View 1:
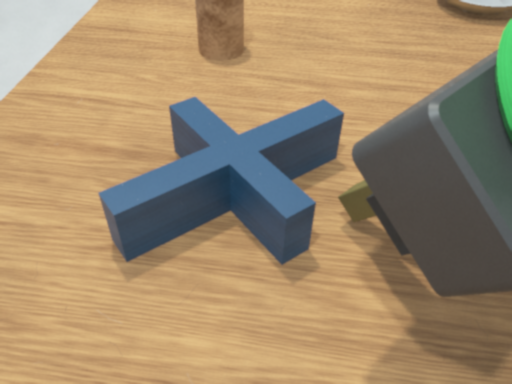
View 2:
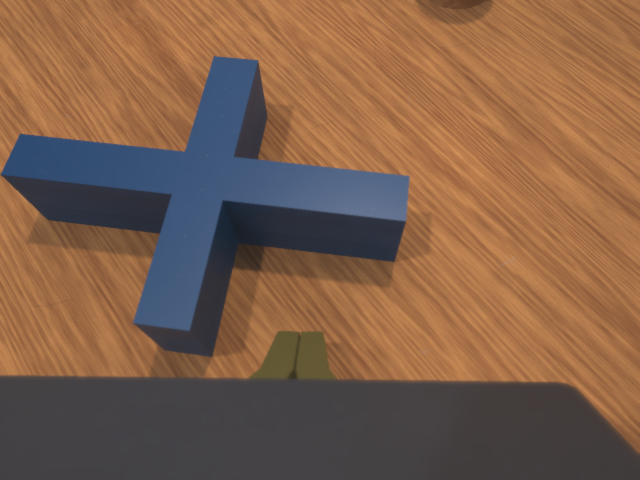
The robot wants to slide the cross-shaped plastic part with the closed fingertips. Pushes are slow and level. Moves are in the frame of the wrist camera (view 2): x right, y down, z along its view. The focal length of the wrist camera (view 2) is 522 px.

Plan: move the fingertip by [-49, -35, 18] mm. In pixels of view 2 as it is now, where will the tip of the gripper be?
[159, 240]

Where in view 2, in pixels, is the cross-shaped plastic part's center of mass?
[213, 199]

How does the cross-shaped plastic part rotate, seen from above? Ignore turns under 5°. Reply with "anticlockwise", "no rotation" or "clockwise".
clockwise

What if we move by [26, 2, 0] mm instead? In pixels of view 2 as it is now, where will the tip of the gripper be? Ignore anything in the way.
[386, 361]
